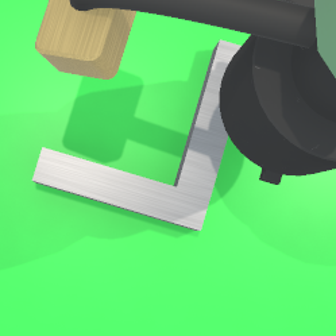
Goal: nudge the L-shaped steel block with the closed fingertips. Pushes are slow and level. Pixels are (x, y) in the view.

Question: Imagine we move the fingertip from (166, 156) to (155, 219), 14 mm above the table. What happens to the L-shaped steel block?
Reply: It slides along with almost no turn.
